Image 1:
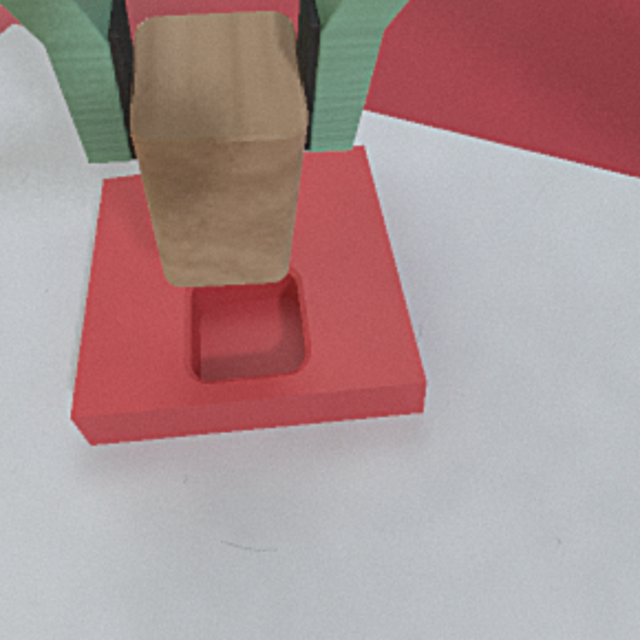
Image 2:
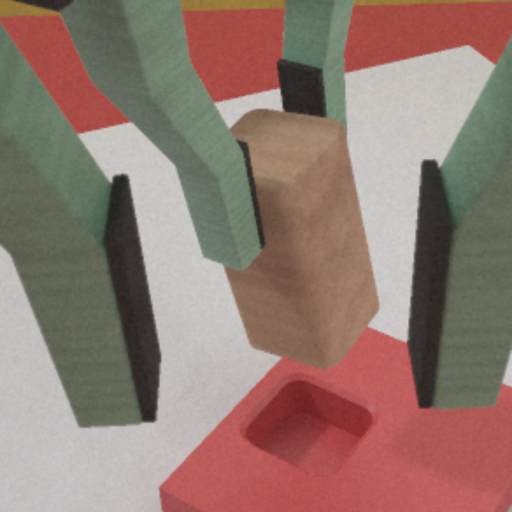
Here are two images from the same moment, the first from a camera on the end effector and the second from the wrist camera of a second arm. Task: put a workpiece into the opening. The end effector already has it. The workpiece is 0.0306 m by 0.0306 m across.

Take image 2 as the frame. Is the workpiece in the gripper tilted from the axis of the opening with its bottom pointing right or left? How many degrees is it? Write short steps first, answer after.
Bottom at (314, 324)
50 mm back along its center line: (276, 182)
If it were straight, that would be at (319, 177)
The difference has a component of 42.3 px left
At about 3.94 px/mm, that's 42.3 / 3.94 = 10.7 mm
Its top leans asin(10.7 / 50) = 12° that way, so its bottom points right
So: 12° right
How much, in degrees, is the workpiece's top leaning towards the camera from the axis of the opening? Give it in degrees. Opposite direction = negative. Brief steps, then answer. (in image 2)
If it were straight, the workpiece would be seen about 48° from end-on
It's seen about 48° from end-on
Its top leans 48 - 48 = 0°
So: 0
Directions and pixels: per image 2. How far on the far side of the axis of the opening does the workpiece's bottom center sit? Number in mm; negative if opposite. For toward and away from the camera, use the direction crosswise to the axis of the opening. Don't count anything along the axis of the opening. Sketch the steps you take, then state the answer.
Image 2: bottom at (314, 324), opening at (309, 421)
Image 1: bottom at (224, 228), opening at (245, 319)
Let g be the gap along the axis, d the offset away from image 2's camera, and s the offset to the right in image 2
s ≈ 0.7 mm
In image 2 it looks 28.1 mm out along the axis: 0.67 g + 0.74 d = 28.1
In image 1 it looks 0.7 mm across the axis (right is positive): -0.93 d - 0.35 s = 0.7
Solving: g = 43.1 mm, d = -1.0 mm
So: -1.0
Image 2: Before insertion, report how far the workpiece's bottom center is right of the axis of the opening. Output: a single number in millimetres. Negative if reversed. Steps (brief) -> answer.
Bottom at (314, 324), opening at (309, 421)
Gap along the axis ≈ 42.8 mm
Pushed straight in, it lands at (311, 424)
Its miss has a component of 2.1 px right
Scale that way ≈ 3.13 px/mm
Offset = 2.1 / 3.13 = 0.7 mm
So: 0.7
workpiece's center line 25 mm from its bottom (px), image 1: (221, 176)
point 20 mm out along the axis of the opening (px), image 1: (235, 282)
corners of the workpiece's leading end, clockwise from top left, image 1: (167, 182), (276, 176), (288, 280), (166, 286)
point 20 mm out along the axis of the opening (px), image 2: (310, 377)
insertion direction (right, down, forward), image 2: [-0.01, 0.72, 0.69]
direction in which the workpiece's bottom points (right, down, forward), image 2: [0.21, 0.70, 0.68]
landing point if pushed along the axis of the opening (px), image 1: (246, 316)
